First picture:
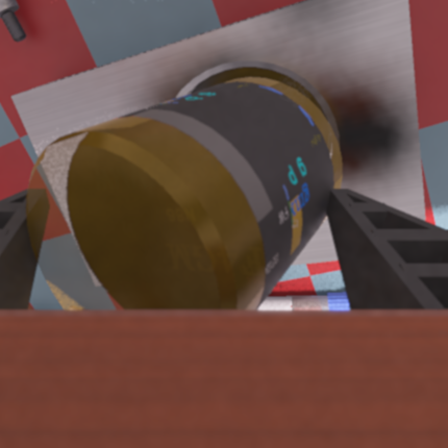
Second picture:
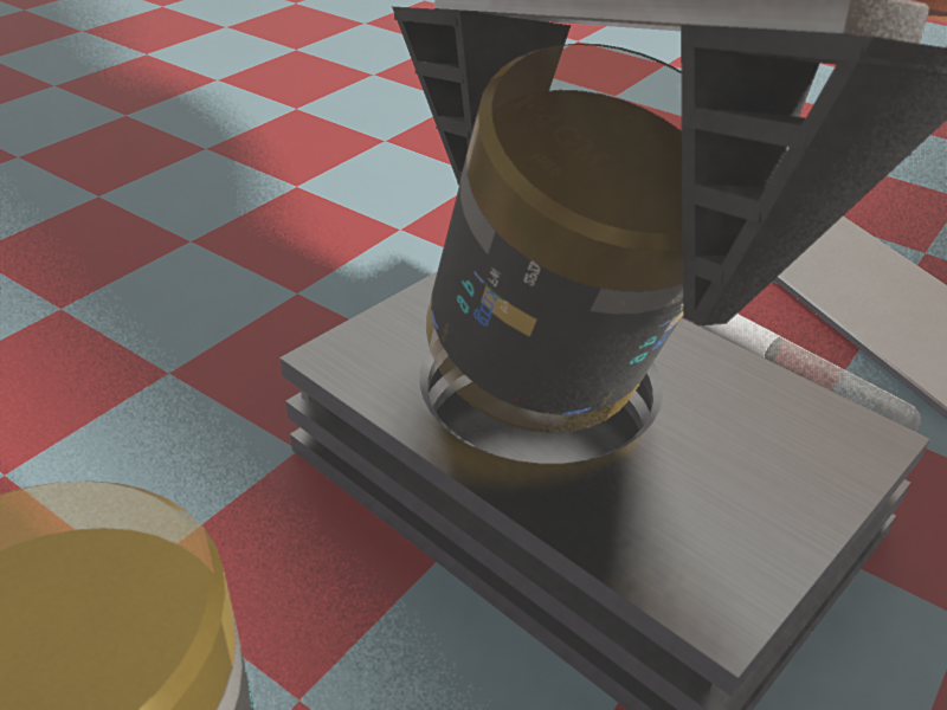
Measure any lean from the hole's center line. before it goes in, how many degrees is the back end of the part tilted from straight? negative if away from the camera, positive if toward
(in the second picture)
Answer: +16.1°

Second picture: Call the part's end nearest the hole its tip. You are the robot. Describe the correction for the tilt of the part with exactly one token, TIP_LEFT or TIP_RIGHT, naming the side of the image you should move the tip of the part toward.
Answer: TIP_RIGHT

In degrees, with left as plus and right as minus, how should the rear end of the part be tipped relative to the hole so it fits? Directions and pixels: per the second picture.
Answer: +11.5°

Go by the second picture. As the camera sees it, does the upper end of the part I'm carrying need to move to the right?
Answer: No

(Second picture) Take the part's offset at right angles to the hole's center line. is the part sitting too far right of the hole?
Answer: no

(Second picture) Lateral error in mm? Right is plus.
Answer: -2.3 mm

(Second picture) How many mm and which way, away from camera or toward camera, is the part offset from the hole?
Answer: 3.6 mm away from the camera.

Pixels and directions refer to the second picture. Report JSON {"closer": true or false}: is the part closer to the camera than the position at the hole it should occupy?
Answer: {"closer": false}

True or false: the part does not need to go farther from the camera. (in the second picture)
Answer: True
